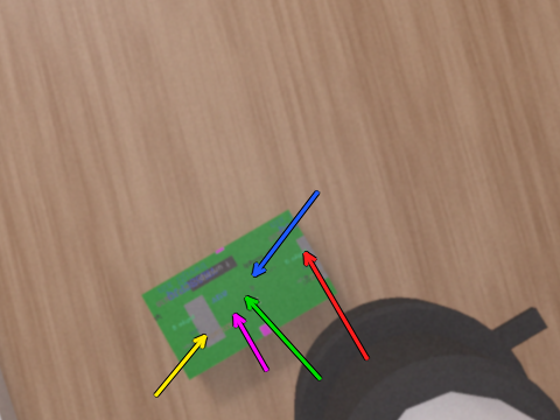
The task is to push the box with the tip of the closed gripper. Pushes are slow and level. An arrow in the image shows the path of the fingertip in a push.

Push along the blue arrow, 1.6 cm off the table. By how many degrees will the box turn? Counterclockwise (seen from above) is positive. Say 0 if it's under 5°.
0

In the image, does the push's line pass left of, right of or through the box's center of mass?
Through it

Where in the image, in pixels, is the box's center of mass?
(241, 292)

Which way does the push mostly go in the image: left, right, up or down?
down

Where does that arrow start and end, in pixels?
From (317, 192) to (254, 274)
